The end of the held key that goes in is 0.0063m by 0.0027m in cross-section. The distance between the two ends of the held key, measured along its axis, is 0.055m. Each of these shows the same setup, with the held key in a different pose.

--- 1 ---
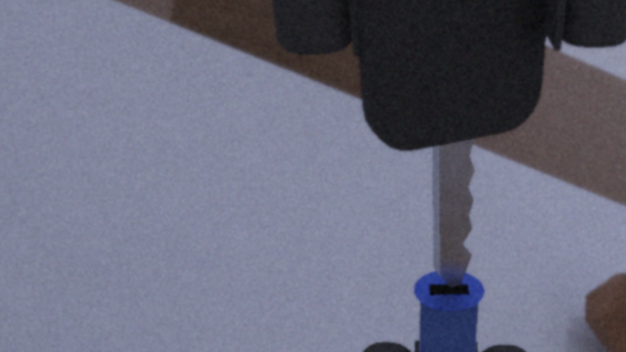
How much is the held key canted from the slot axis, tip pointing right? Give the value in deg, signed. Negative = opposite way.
+2
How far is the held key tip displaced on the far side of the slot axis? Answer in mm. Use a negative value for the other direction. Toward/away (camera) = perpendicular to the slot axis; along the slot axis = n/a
+2
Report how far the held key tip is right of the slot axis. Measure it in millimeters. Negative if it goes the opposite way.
+1
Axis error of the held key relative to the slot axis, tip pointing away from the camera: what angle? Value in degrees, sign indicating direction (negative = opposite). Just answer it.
0
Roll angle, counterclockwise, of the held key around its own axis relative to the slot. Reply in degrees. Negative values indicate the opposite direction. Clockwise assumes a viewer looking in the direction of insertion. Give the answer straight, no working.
+21
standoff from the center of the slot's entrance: 0 mm

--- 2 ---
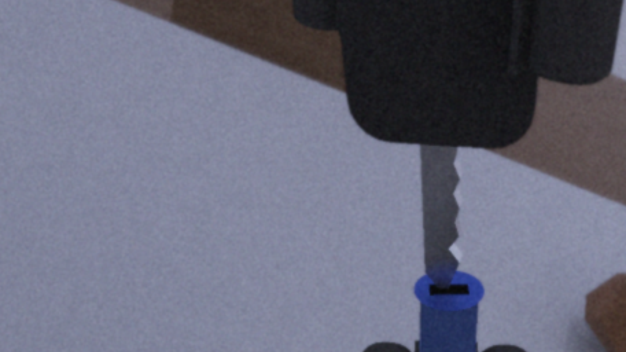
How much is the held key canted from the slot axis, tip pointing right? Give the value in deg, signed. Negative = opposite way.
+2
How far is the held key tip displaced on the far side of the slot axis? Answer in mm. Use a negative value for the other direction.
+2
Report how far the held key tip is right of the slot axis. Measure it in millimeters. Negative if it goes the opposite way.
-1
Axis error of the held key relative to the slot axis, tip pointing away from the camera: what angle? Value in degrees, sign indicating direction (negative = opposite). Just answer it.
+2
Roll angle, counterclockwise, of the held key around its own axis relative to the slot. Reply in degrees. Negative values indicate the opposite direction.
-13
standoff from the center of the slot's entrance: 0 mm

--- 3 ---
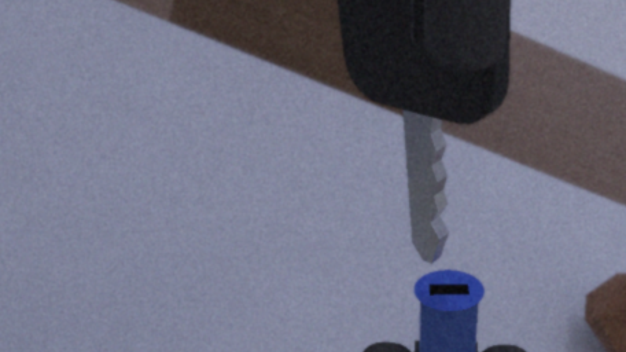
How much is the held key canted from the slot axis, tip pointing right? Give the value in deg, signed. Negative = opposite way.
+3
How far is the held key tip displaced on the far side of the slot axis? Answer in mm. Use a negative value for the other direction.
+3
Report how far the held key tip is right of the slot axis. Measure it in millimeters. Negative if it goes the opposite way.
-3
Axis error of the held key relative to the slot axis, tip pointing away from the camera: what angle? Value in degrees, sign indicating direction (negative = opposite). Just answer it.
0
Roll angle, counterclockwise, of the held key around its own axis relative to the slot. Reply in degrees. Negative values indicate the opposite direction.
-39
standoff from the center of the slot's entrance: 4 mm

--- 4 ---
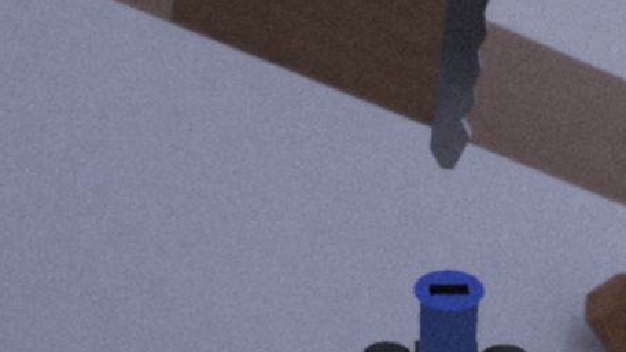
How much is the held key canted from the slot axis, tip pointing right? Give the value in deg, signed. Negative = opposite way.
-6
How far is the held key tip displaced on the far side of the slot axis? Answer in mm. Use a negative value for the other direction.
+3
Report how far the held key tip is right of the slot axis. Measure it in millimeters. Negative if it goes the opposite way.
-1
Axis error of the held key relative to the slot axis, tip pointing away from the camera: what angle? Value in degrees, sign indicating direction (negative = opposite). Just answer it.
-1
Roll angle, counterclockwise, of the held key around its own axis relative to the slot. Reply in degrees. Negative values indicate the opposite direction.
-8
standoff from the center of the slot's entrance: 22 mm

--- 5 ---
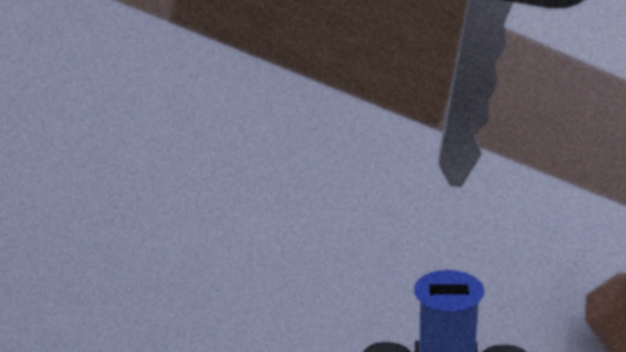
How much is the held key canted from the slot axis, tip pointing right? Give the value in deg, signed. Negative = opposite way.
-9
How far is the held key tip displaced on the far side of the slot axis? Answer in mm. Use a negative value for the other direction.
-2
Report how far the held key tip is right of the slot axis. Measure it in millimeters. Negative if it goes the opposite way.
0
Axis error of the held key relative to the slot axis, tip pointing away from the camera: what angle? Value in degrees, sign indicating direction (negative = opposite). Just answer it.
-5
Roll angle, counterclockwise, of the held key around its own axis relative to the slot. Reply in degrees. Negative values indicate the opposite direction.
0
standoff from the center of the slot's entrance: 22 mm

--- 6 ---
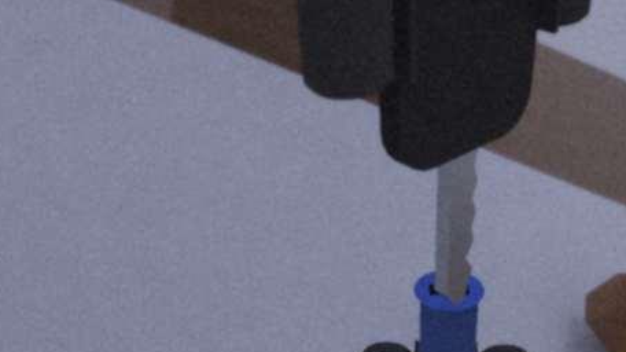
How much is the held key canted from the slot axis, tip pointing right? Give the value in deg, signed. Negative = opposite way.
0
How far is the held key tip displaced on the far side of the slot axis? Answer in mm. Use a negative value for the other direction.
-5
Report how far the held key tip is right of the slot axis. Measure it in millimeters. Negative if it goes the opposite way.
+1
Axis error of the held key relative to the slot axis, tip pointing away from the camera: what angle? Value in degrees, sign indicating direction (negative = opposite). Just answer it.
0
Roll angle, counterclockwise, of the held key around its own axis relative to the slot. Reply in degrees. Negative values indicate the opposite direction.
+45
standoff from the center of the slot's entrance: 2 mm
